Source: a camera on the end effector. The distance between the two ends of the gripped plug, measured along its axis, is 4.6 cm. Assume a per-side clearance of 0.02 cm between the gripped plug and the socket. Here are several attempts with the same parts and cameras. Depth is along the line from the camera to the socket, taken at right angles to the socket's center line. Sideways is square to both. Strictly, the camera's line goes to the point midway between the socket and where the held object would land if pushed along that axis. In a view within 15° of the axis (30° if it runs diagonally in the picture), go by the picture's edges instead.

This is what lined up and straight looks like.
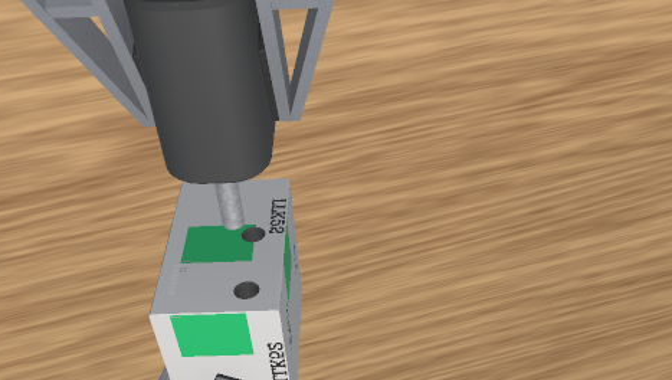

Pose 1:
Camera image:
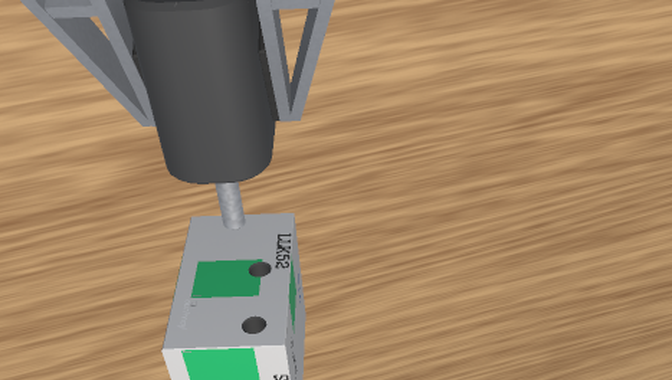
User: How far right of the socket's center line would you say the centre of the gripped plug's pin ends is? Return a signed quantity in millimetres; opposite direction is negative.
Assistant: 0.0
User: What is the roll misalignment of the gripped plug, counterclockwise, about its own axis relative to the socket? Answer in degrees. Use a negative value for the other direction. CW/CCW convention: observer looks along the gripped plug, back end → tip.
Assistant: 0
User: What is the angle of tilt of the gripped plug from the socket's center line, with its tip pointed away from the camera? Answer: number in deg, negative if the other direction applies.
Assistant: 0
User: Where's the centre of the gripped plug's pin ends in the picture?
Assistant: [239, 196]
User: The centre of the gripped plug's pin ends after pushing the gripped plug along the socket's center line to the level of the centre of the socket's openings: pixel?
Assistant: [257, 296]
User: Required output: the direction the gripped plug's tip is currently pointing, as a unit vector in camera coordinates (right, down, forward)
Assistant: [0.04, 0.67, 0.74]
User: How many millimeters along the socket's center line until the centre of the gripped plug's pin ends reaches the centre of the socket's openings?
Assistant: 28.4 mm

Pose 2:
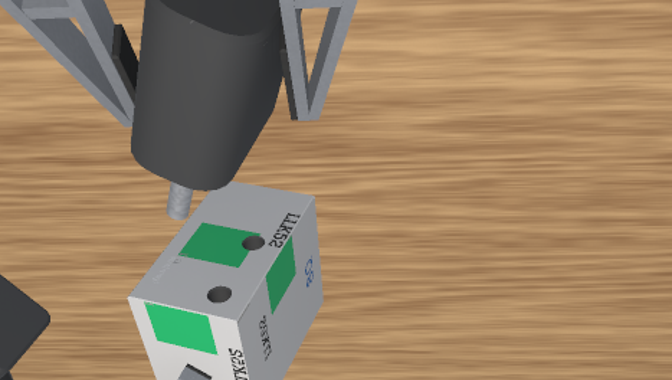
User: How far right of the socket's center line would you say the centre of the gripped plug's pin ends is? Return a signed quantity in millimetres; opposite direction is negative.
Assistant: -5.2
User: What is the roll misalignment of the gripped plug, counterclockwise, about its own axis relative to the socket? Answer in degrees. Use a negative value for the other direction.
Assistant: 5
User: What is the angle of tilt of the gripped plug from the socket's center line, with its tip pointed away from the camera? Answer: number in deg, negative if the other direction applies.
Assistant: 11
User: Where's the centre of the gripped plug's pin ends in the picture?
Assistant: [195, 185]
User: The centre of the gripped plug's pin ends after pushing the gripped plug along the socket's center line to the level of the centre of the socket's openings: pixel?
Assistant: [215, 275]
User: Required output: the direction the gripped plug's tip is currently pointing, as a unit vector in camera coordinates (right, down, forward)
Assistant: [-0.31, 0.56, 0.77]
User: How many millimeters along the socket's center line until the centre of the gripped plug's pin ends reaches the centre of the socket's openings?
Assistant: 24.8 mm

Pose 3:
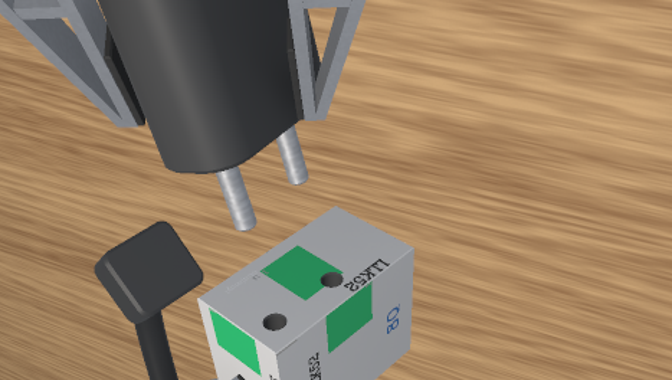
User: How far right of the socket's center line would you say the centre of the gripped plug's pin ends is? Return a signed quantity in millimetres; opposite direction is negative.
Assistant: -3.8
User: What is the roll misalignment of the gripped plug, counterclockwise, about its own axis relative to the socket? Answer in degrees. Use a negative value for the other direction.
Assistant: 14
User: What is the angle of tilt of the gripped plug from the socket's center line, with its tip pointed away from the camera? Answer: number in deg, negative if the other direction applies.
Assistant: -12
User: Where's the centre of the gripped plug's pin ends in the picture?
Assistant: [274, 203]
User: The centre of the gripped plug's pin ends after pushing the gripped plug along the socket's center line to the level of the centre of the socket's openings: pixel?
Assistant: [288, 311]
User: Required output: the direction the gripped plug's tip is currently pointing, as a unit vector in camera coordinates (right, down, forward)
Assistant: [0.23, 0.78, 0.59]
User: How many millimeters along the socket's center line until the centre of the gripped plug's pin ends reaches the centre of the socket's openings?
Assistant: 30.6 mm

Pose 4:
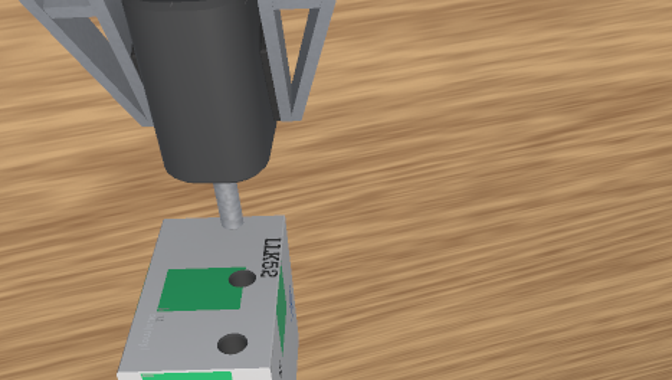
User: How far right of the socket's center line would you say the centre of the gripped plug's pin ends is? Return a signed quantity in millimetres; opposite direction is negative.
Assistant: 4.2
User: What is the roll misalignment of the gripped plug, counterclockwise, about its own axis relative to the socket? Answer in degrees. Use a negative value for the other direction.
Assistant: -3
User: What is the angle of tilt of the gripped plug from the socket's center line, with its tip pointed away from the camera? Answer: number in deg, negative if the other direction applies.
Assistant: 3
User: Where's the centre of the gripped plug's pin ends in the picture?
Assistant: [239, 196]
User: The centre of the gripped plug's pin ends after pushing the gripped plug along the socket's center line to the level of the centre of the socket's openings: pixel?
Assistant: [246, 237]
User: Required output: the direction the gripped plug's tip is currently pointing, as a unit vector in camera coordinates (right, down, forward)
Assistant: [0.03, 0.67, 0.74]
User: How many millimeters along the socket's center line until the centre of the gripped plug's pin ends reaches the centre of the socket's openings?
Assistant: 10.3 mm

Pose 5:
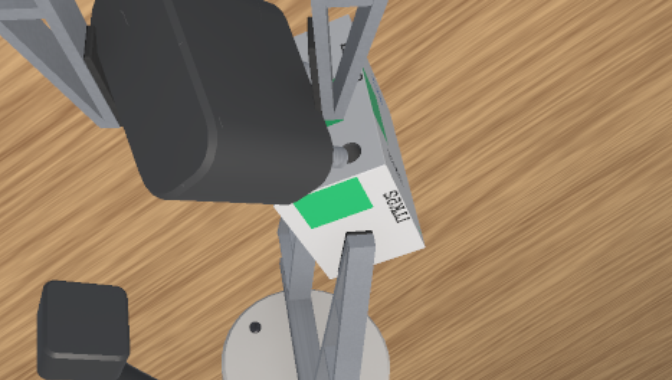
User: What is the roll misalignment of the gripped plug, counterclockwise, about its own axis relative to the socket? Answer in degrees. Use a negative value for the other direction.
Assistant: 0
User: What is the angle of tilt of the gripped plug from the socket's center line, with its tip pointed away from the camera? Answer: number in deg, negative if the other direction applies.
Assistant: 18
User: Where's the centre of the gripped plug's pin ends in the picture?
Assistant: [325, 116]
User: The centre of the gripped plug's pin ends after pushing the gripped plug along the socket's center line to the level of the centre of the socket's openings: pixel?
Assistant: [348, 159]
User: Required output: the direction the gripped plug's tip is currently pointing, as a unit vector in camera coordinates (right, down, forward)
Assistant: [0.57, -0.13, 0.81]
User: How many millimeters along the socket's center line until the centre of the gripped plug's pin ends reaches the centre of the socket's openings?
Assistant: 15.3 mm

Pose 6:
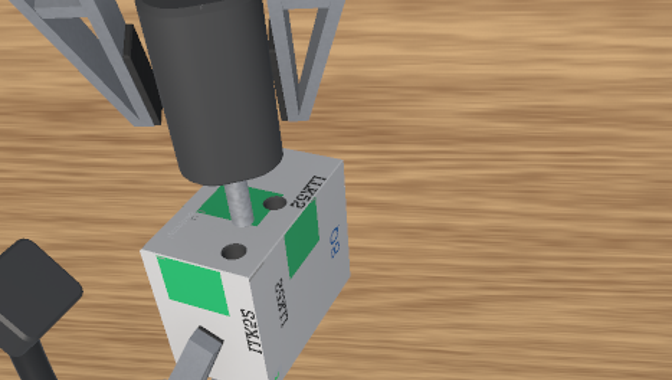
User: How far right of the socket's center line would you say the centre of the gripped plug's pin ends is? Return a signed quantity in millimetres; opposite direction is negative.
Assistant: -3.2
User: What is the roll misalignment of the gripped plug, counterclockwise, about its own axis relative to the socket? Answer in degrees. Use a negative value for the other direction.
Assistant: 40
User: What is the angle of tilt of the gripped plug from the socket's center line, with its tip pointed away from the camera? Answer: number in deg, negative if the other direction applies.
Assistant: 3
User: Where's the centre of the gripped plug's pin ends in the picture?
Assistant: [234, 194]
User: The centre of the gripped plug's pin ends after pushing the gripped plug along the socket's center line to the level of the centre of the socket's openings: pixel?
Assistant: [243, 241]
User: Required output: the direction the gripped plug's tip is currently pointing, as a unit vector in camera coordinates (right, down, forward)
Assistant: [0.04, 0.65, 0.76]
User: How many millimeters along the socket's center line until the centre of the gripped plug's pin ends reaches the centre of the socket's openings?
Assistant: 12.2 mm
